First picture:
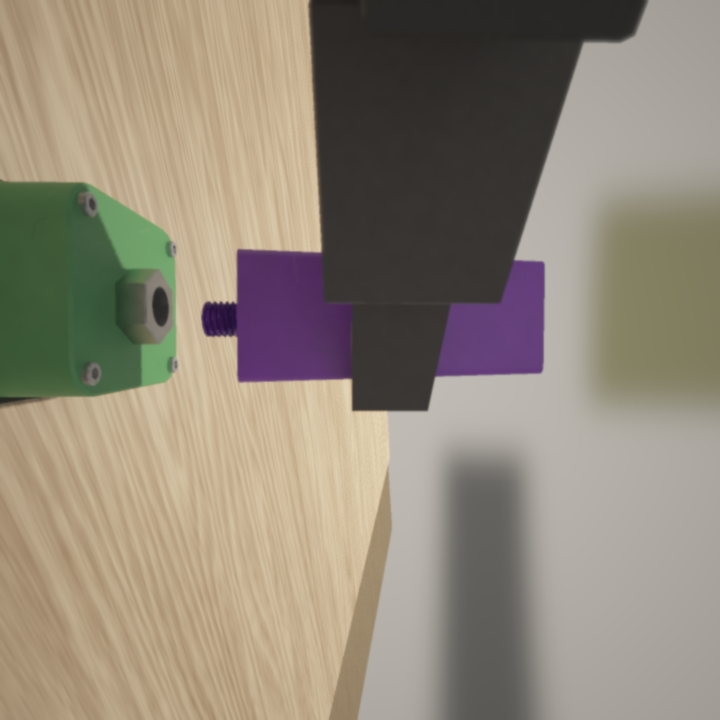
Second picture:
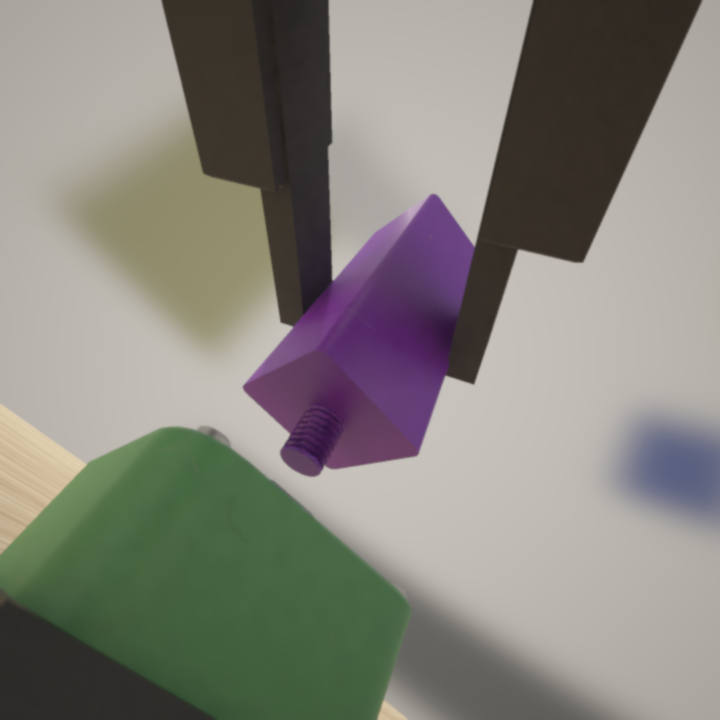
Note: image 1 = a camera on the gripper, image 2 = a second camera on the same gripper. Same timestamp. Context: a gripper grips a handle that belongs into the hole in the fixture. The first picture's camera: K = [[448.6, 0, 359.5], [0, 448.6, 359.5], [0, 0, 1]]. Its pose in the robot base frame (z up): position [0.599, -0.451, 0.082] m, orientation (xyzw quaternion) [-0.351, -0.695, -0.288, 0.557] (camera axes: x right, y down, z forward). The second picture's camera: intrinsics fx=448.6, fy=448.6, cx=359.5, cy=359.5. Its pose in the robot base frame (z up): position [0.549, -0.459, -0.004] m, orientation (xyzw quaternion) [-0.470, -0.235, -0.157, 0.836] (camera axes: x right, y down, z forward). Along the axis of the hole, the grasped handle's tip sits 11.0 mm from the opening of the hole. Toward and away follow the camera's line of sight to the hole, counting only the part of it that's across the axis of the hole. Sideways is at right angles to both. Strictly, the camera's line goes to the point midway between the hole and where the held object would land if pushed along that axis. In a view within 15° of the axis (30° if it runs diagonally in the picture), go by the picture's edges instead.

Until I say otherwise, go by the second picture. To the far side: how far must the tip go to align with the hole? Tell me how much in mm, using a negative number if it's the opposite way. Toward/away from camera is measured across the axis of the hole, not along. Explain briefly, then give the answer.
The second picture: tip at (299, 463), hole at (268, 500)
The first picture: tip at (206, 319), hole at (160, 306)
Let g be the gap along the axis, d the offset away from the second picture's camera, and s the offset to the right in the second picture
s ≈ 1.5 mm
In the second picture it looks 9.1 mm out along the axis: 0.95 g - 0.32 d = 9.1
In the first picture it looks 11.2 mm out along the axis: 0.92 g + 0.33 d - 0.19 s = 11.2
Solving: g = 11.0 mm, d = 4.2 mm
So: -4.2

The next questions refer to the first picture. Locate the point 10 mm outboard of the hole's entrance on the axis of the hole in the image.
(199, 306)

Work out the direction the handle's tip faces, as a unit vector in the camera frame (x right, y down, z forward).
[-1.00, 0.00, -0.02]

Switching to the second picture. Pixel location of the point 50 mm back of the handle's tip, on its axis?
(386, 316)

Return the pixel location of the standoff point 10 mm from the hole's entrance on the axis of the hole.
(295, 456)

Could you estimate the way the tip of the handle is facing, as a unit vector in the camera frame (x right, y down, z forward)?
[-0.40, 0.67, -0.63]

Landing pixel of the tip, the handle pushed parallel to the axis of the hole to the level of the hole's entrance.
(271, 510)

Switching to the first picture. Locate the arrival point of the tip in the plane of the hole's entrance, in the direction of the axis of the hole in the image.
(165, 319)
